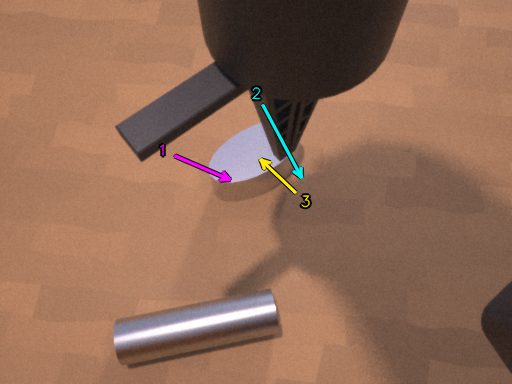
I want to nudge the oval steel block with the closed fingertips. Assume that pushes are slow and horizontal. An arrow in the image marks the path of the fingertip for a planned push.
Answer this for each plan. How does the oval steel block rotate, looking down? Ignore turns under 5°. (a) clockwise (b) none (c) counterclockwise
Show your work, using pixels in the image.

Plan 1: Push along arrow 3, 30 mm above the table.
Center of mass: (255, 161)
Path: (295, 192) to (261, 160)
The line of the push goes through the center of mass.
That leaves almost no lever to turn it.
Answer: b
